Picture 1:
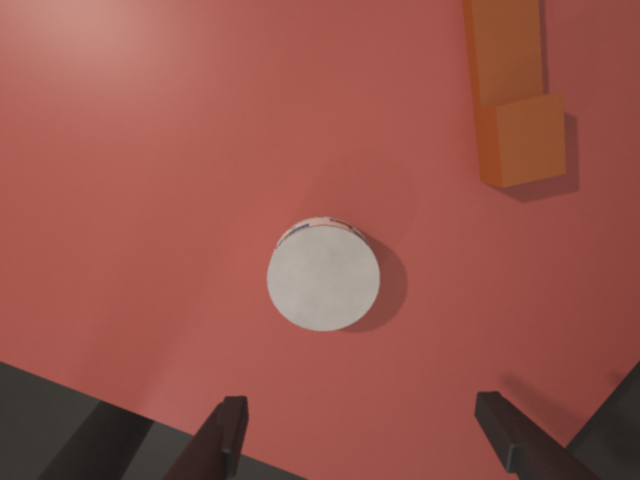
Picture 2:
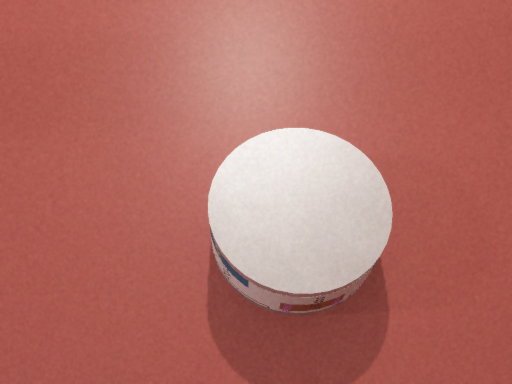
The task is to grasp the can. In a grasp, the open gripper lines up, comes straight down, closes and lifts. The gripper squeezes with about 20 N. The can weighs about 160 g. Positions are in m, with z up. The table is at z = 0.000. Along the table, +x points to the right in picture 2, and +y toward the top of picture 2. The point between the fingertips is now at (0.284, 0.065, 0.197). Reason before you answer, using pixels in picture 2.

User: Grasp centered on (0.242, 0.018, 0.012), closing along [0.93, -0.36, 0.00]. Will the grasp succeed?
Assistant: Open fingertips: (199, 273) and (335, 326)
Their height above the table: 0.012 m
Way in: clear.
The fingers overlap it by 0.023 m from their tips.
They meet a corner or a slope.
That's too steep for friction to hold.
Answer: No.
